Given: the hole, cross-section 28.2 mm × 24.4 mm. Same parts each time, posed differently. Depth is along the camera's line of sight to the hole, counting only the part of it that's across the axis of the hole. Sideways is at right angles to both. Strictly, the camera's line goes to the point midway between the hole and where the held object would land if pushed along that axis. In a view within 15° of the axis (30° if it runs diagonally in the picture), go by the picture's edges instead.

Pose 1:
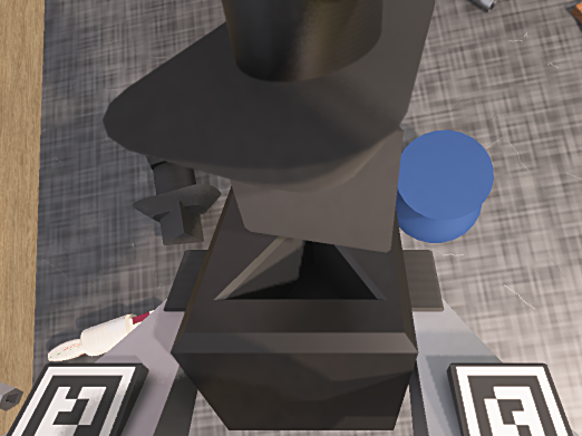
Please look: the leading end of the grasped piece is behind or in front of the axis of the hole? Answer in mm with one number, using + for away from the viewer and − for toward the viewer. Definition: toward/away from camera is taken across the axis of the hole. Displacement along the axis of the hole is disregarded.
0

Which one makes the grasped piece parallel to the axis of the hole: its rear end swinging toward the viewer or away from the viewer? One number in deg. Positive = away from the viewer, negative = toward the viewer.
1
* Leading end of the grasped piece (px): (327, 215)
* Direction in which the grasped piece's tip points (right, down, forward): [0.02, 0.65, 0.76]
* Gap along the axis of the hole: 11 mm

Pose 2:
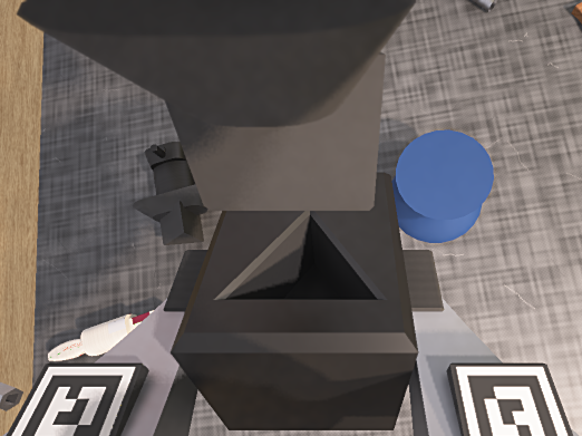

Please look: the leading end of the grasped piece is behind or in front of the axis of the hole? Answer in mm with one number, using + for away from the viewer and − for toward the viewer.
0

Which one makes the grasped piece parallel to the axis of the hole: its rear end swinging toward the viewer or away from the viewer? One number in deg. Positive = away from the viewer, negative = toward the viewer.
0
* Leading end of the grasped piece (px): (294, 184)
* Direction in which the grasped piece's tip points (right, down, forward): [0.00, 0.67, 0.74]
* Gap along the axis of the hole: 19 mm

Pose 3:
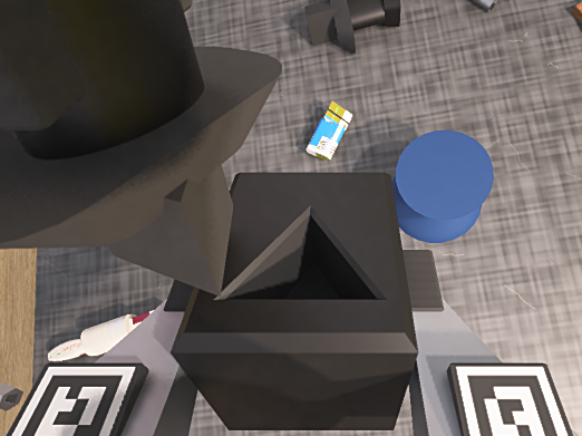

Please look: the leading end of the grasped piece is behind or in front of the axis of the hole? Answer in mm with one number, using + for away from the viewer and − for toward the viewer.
8

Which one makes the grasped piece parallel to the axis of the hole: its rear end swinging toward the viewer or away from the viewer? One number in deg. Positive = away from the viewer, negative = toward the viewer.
0
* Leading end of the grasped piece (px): (191, 252)
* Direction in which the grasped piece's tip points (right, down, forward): [0.00, 0.67, 0.74]
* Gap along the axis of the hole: 3 mm

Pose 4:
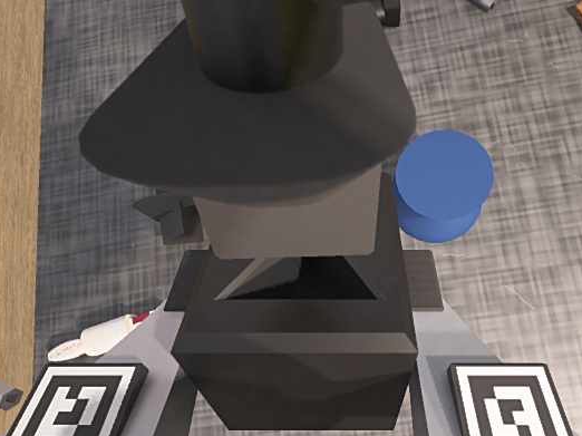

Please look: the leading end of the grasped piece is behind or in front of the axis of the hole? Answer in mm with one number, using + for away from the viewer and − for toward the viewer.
-2

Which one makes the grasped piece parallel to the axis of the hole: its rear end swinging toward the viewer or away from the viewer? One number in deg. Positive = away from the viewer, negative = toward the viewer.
0
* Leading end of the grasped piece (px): (298, 228)
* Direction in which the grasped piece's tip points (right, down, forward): [0.00, 0.67, 0.74]
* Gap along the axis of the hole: 11 mm

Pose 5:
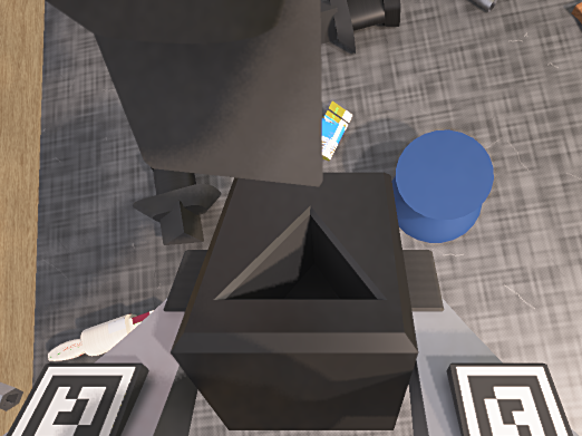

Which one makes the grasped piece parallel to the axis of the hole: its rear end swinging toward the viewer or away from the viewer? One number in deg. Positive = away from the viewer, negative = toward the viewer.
-3
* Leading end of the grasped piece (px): (251, 154)
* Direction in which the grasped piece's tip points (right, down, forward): [-0.03, 0.72, 0.70]
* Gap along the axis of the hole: 24 mm

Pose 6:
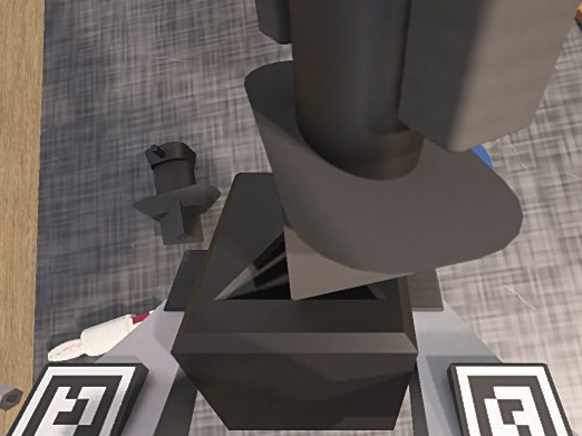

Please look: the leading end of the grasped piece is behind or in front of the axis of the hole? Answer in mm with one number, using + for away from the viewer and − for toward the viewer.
-1

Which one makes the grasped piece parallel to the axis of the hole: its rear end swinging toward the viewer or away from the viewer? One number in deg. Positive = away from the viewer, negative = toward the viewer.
0
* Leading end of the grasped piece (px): (345, 260)
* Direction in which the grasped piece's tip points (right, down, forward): [-0.05, 0.67, 0.74]
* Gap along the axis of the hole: 1 mm

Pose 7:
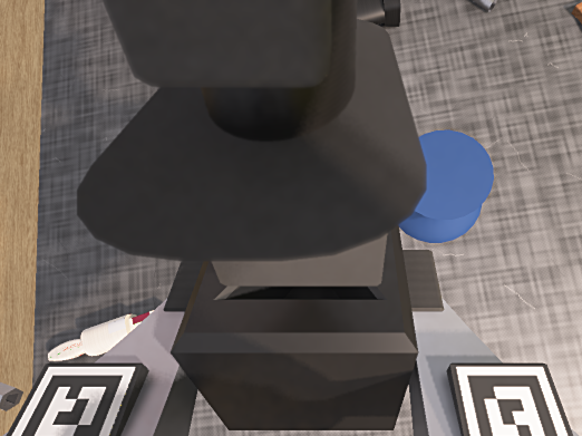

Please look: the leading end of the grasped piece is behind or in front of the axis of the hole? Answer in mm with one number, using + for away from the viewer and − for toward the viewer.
-7

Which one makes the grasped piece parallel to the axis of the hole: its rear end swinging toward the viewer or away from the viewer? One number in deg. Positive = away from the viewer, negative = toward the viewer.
0
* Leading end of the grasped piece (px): (304, 255)
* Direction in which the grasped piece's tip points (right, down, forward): [0.00, 0.67, 0.74]
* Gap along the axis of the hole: 9 mm

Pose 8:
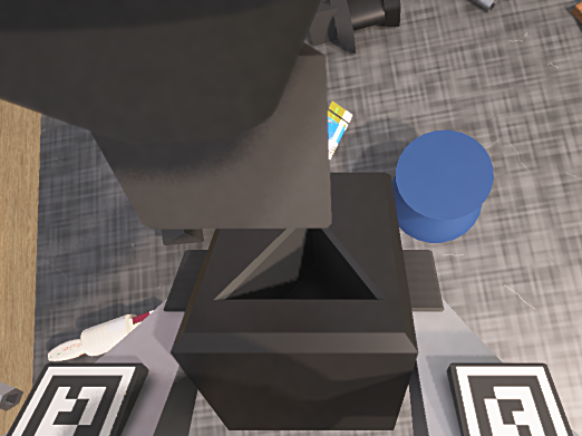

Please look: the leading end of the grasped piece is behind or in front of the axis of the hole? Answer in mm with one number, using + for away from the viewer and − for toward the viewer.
-4

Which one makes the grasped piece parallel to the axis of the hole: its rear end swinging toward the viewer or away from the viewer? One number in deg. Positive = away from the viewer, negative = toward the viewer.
0
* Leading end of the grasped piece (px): (248, 197)
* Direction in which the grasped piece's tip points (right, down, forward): [0.00, 0.67, 0.74]
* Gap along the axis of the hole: 20 mm
